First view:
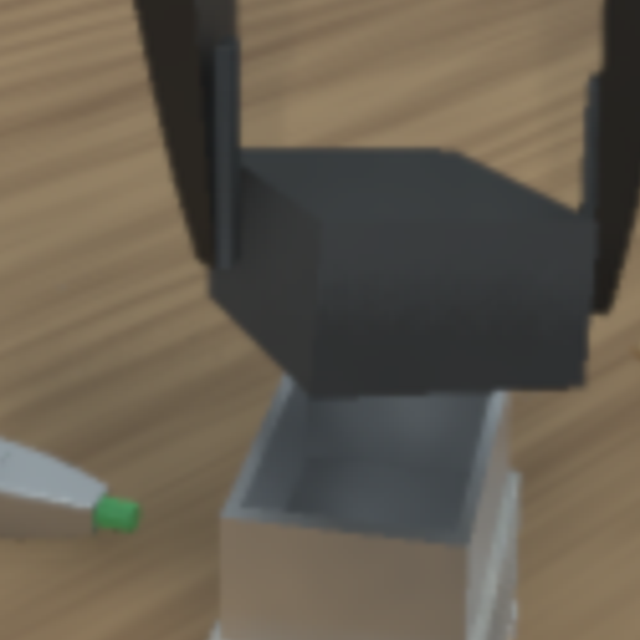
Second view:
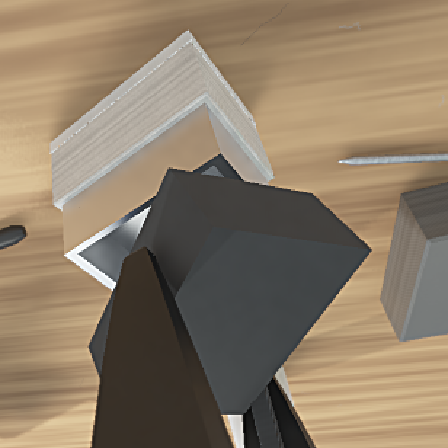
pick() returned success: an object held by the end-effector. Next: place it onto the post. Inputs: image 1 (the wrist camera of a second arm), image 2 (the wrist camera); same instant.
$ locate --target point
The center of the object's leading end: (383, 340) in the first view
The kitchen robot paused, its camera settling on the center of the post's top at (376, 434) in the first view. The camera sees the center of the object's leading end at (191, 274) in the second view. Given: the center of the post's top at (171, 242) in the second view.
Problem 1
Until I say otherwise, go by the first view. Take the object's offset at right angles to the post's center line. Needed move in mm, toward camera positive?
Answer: 2.9 mm
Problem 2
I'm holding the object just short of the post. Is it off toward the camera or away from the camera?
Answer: It's off away from the camera.
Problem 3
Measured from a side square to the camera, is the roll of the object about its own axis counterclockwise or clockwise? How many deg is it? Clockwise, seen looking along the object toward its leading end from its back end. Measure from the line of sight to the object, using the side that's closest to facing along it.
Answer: 20° counterclockwise
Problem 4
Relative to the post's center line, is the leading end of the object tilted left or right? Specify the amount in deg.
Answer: 3° left
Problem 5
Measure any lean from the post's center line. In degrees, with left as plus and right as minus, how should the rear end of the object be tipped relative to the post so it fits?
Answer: +3°
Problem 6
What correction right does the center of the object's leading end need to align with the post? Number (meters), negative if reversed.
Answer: -0.0006
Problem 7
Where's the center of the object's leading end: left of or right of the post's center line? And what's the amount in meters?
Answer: 0.0006 m right
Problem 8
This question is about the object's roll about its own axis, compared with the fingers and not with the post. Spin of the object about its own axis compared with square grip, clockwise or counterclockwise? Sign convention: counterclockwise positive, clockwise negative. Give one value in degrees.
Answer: +31
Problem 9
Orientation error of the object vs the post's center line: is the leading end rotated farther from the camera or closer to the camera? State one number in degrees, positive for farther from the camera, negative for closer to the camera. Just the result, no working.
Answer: -15
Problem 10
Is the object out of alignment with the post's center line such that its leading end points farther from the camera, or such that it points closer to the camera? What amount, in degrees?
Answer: 15° closer
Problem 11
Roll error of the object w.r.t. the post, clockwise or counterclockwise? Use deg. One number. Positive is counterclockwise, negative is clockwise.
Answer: +29
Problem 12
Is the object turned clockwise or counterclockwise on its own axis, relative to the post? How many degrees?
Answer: 29° counterclockwise
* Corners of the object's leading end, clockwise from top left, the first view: (206, 296), (442, 292), (585, 389), (309, 400)
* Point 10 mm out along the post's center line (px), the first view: (378, 365)
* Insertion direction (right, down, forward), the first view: [-0.02, 0.95, 0.30]
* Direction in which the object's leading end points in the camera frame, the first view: [-0.07, 1.00, 0.05]
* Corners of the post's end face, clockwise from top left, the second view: (64, 255), (220, 152), (285, 229), (136, 307)
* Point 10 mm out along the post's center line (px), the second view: (178, 273)
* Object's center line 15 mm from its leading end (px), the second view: (219, 319)
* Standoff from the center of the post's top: 0.0120 m
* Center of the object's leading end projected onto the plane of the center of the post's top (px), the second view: (182, 236)
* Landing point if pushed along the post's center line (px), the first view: (381, 422)
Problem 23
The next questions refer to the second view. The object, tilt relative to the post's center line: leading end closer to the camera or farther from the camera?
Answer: Farther
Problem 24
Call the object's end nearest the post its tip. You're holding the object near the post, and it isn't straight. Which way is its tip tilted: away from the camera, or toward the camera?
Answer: away
